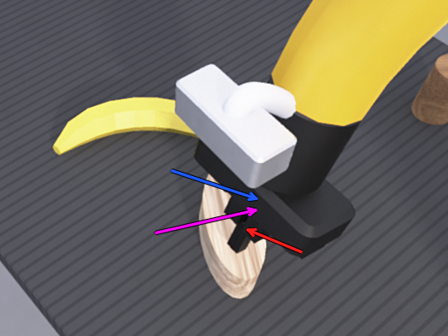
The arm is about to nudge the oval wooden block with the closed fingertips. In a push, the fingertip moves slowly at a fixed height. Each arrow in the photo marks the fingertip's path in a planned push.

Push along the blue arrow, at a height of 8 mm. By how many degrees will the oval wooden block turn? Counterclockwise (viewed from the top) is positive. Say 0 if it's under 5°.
-44
